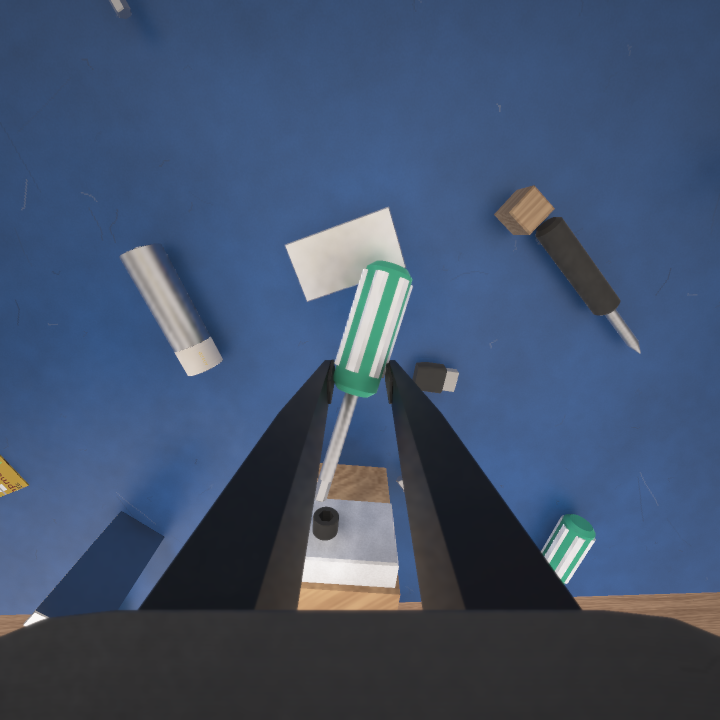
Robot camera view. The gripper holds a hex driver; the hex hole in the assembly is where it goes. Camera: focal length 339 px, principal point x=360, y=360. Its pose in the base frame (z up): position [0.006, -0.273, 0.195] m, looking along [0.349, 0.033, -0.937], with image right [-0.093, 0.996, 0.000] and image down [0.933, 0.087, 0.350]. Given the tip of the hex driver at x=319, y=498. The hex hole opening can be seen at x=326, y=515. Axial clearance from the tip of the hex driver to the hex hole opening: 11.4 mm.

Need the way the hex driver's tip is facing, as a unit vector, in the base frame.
[0.94, -0.21, 0.27]

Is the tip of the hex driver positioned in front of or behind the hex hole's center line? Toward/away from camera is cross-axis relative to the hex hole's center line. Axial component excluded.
in front

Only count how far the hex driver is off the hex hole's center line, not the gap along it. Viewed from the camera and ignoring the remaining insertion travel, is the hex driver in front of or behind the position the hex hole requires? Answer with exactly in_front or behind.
in_front

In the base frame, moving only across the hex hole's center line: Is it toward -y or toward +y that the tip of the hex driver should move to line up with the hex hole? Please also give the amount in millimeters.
4 mm +y

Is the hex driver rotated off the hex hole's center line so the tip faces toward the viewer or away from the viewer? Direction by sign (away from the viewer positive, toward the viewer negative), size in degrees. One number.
-15.2

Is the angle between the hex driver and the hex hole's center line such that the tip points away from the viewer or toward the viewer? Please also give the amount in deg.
15.2° toward

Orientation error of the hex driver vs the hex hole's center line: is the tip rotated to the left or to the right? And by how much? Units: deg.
12.8° left

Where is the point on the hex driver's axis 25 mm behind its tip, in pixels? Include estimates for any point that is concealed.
x=335, y=448

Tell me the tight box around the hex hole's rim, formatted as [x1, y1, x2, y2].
[319, 510, 333, 521]

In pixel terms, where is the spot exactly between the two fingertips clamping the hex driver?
x=359, y=369

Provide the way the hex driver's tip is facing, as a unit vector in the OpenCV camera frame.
[-0.30, 0.95, 0.07]

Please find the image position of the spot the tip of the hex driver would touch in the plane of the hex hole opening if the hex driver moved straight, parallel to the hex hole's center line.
x=318, y=517

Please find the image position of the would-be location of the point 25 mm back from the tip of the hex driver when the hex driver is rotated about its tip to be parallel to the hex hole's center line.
x=322, y=453
